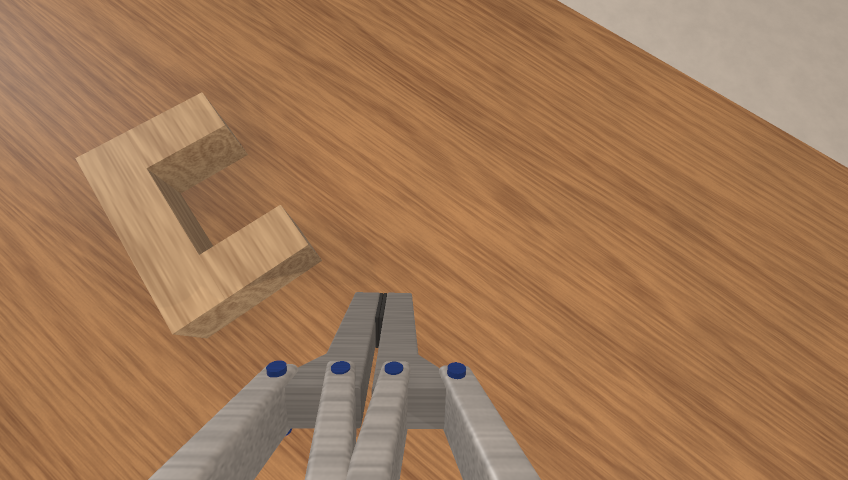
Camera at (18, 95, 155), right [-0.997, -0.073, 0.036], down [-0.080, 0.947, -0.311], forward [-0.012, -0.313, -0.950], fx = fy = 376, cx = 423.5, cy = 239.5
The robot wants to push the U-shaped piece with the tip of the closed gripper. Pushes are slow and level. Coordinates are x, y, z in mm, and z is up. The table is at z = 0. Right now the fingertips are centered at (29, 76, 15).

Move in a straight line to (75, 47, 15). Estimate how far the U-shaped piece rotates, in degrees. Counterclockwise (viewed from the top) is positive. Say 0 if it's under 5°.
11
